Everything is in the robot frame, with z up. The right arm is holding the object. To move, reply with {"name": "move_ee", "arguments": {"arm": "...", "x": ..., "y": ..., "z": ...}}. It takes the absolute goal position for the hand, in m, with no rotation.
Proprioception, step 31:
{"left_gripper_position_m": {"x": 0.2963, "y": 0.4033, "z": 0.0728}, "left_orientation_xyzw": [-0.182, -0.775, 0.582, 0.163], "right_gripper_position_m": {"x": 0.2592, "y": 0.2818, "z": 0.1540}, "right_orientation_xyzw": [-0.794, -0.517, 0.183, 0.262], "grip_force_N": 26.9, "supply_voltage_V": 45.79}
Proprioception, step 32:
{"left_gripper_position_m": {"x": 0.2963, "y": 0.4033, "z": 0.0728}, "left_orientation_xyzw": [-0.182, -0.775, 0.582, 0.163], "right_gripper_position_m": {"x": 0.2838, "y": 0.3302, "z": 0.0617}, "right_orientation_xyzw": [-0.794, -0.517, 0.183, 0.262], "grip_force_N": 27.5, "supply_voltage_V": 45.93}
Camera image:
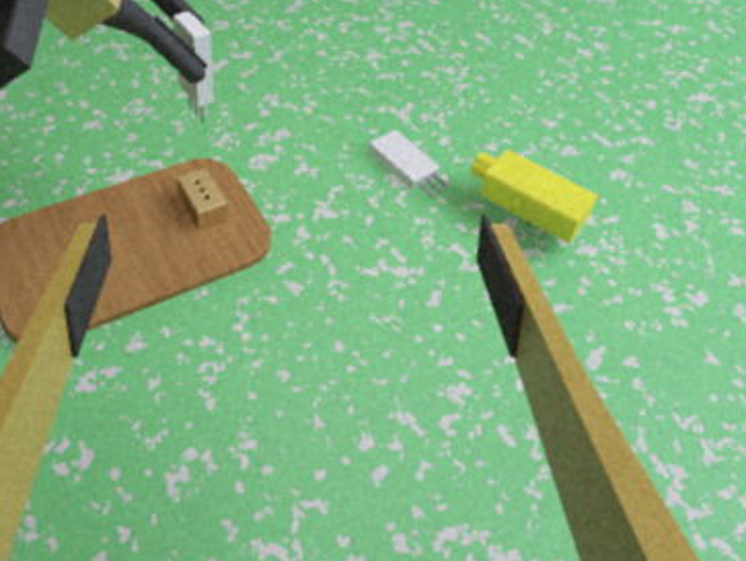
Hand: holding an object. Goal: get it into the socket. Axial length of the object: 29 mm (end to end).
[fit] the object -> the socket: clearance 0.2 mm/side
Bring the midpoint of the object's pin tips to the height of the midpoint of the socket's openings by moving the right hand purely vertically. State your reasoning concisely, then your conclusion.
Now at {"x": 0.2838, "y": 0.3302, "z": 0.0617}
Move by {"x": 0.0000, "y": 0.0000, "z": -0.0296}
x: 0.2838 + 0.0000 = 0.2838
y: 0.3302 + 0.0000 = 0.3302
z: 0.0617 - 0.0296 = 0.0321
So: {"name": "move_ee", "arguments": {"arm": "right", "x": 0.2838, "y": 0.3302, "z": 0.0321}}

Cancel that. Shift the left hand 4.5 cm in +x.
{"name": "move_ee", "arguments": {"arm": "left", "x": 0.3413, "y": 0.4033, "z": 0.0728}}

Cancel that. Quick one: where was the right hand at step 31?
{"x": 0.2592, "y": 0.2818, "z": 0.1540}

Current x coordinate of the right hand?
0.2838
